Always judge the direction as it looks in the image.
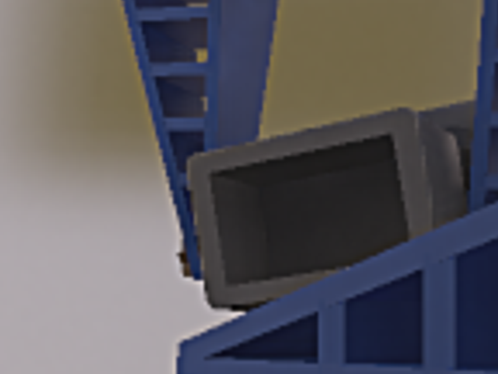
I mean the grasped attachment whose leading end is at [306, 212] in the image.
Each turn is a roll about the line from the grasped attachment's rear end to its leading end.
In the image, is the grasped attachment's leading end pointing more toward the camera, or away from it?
toward
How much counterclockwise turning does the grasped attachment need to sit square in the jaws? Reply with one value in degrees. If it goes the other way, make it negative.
-13
